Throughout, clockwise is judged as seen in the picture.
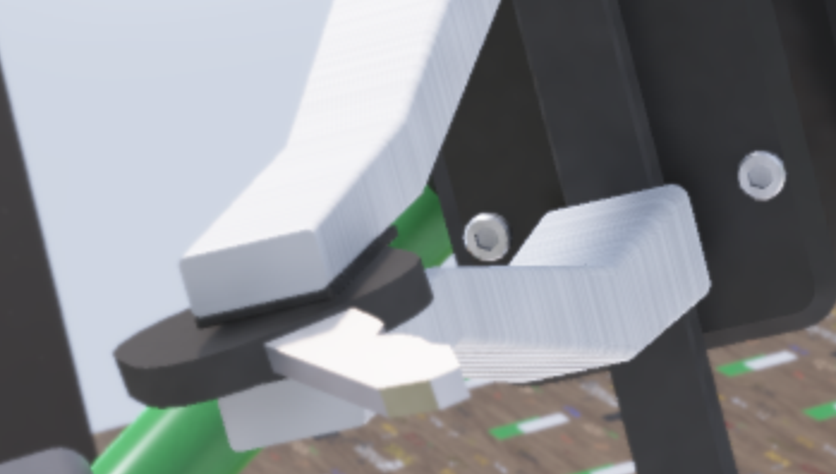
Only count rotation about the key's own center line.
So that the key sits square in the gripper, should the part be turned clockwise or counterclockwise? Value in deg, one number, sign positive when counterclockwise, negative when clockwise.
-4
